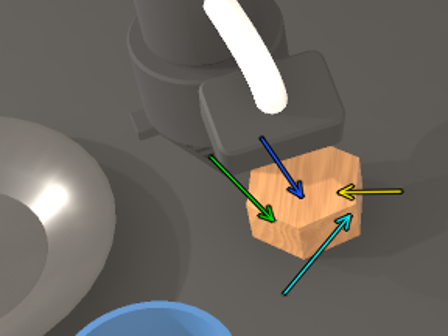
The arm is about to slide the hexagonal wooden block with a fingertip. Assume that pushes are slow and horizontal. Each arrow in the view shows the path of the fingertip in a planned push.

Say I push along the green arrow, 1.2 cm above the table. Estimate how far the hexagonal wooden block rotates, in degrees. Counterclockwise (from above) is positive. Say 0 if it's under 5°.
30
